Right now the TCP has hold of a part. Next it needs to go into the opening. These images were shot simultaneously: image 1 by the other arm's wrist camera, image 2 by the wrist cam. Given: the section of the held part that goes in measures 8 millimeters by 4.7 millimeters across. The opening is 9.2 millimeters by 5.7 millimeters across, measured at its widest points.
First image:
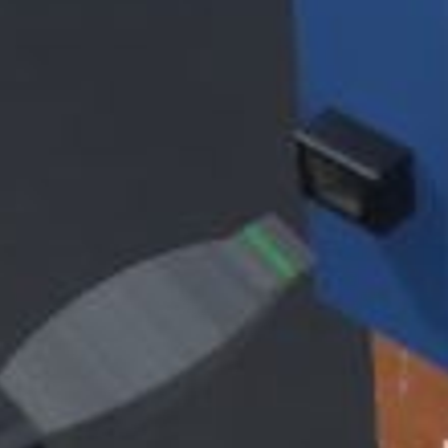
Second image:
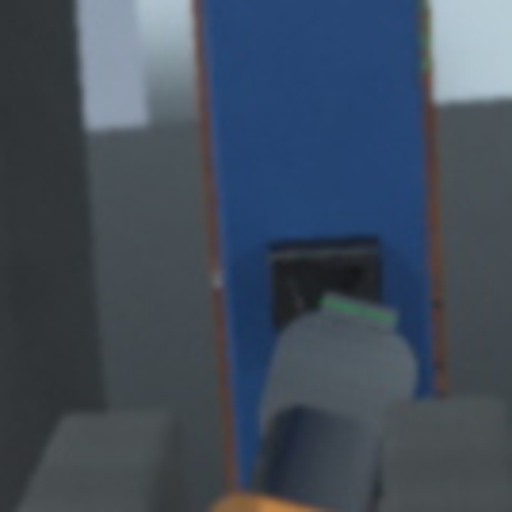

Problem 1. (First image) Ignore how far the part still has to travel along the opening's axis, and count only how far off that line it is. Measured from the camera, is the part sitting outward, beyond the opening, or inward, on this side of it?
Inward
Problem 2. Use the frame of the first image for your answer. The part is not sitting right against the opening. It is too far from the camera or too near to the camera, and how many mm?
Too near to the camera, by 1.9 mm.
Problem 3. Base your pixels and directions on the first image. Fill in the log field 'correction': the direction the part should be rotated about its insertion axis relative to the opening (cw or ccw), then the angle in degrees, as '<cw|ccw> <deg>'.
ccw 17
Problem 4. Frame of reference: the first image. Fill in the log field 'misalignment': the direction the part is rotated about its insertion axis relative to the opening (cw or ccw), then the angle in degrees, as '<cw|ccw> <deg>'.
cw 17
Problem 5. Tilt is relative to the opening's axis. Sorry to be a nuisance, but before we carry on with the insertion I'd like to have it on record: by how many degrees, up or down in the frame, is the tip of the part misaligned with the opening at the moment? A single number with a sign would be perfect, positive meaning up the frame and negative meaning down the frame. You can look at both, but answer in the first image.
-5°
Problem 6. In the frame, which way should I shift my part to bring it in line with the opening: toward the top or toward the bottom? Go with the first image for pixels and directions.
top
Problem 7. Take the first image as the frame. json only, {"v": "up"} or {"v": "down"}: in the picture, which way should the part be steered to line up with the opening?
{"v": "up"}
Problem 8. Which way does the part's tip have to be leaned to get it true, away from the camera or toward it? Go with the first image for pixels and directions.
Away
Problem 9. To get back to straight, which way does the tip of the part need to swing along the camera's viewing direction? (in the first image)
Away from the camera
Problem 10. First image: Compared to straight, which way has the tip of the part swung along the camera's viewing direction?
Toward the camera
